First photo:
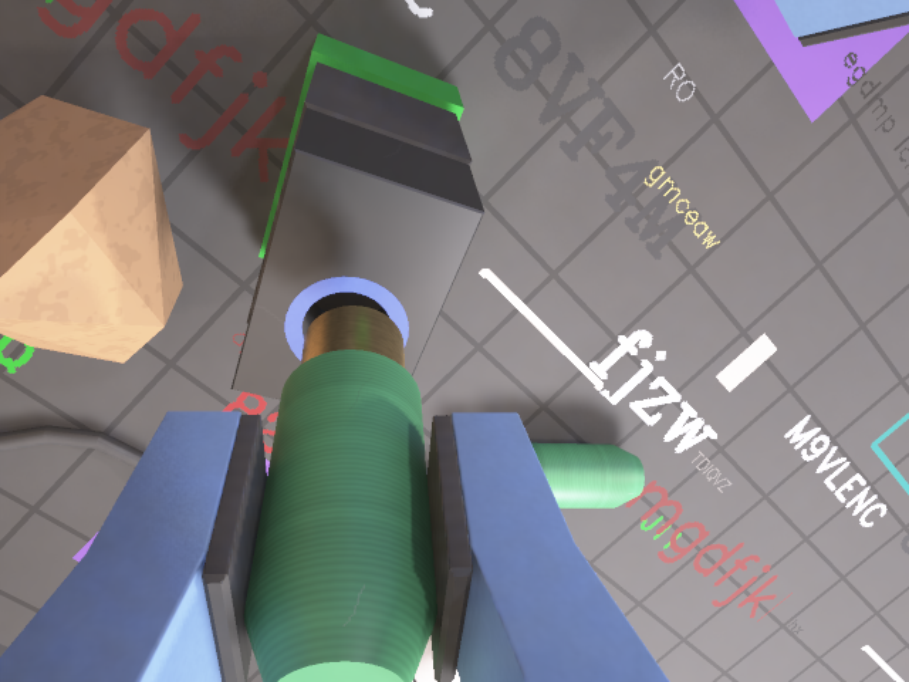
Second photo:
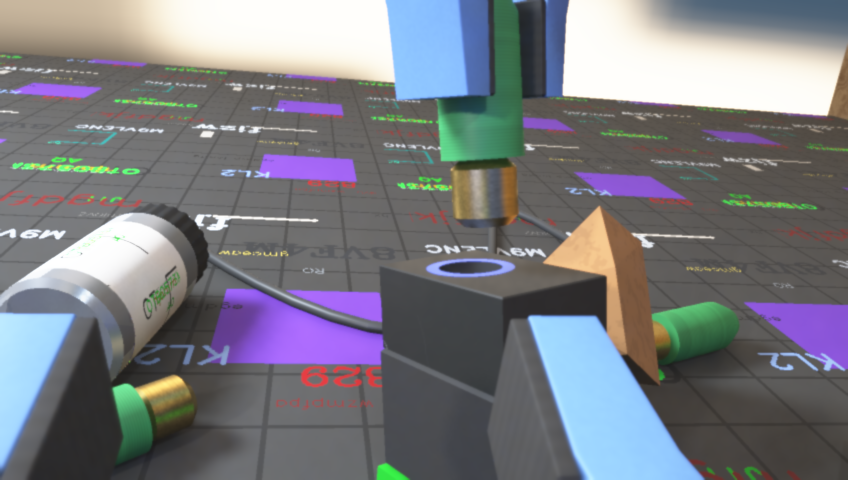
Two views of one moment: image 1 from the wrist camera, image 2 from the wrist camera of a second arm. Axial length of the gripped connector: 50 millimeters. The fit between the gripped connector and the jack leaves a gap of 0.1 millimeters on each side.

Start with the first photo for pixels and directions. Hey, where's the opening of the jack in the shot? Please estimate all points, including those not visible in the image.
(347, 330)

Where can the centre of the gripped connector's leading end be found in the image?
(354, 337)

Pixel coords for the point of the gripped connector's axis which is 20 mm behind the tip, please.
(350, 438)

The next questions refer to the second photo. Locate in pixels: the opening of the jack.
(470, 267)

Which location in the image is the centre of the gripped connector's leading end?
(486, 224)

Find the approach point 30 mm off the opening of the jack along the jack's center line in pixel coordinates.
(466, 129)

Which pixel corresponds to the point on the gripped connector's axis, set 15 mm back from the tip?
(482, 153)

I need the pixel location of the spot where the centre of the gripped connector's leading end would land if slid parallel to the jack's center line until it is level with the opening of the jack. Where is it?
(487, 270)

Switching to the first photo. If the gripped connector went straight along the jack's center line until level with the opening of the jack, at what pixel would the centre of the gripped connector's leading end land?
(356, 301)

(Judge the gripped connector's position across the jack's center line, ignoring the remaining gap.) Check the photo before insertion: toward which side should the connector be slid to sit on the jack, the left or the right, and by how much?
The left, 1.1 mm

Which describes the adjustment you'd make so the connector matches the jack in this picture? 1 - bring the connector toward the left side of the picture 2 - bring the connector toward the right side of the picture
1

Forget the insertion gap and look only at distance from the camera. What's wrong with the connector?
Too close to the camera.

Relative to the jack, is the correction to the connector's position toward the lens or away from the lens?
Away from the lens

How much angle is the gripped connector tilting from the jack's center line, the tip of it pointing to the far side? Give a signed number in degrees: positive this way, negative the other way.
-2.3

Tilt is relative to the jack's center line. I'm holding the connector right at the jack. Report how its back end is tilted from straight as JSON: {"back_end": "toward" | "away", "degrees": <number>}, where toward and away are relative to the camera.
{"back_end": "away", "degrees": 2.3}

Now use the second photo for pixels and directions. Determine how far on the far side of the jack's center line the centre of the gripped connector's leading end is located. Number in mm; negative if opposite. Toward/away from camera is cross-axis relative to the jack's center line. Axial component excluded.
-4.1

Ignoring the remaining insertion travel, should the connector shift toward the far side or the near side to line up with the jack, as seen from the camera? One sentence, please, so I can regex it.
It should shift toward the far side.

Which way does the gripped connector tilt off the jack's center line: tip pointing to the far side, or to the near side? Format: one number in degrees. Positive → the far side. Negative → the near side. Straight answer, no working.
-1.4
